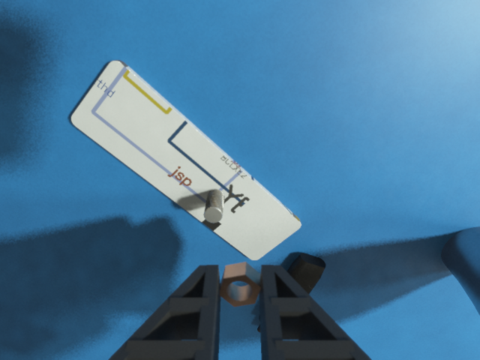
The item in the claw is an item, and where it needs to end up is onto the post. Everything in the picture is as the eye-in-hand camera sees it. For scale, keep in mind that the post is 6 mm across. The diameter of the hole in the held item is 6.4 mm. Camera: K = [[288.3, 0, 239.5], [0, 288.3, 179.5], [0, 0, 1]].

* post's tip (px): (213,215)
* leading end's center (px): (240,277)
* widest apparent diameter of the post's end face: 19 px
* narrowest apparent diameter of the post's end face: 15 px
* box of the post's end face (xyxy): [203, 207, 222, 223]
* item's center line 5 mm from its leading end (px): (239,290)
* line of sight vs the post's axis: 35 deg
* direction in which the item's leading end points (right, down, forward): [0.06, -0.39, 0.92]
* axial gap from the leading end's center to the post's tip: 17 mm
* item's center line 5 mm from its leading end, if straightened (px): (240,292)
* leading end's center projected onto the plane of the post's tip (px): (240,236)
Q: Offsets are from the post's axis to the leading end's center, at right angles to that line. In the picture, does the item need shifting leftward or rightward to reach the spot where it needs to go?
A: It needs shifting leftward.
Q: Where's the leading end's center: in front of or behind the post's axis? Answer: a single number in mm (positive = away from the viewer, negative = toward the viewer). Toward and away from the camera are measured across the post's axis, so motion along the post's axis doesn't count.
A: 7
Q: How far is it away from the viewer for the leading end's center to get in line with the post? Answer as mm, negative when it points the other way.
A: -7
